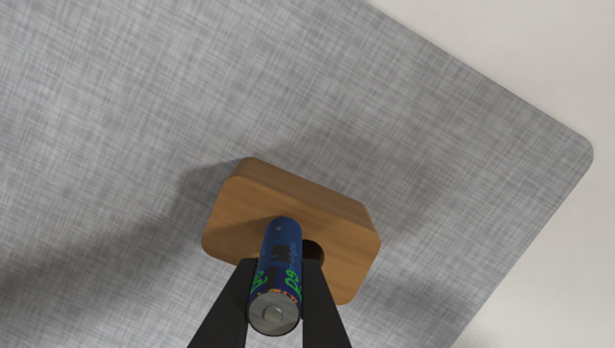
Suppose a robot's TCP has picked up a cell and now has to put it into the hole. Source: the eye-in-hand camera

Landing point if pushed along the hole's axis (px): (284,230)
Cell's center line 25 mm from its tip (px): (280,257)
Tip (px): (283,233)

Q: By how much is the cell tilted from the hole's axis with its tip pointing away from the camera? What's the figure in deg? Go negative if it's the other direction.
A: 0.0

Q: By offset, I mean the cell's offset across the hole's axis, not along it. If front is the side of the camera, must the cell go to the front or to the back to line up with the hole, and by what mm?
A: To the back, 14.0 mm.

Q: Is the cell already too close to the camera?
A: Yes

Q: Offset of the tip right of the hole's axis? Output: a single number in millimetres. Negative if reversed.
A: -11.5

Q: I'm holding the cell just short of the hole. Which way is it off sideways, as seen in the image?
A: Left.
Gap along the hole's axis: 3.6 mm
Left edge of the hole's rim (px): (285,256)
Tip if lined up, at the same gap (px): (305,260)
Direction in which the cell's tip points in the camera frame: [0.00, -0.26, 0.97]
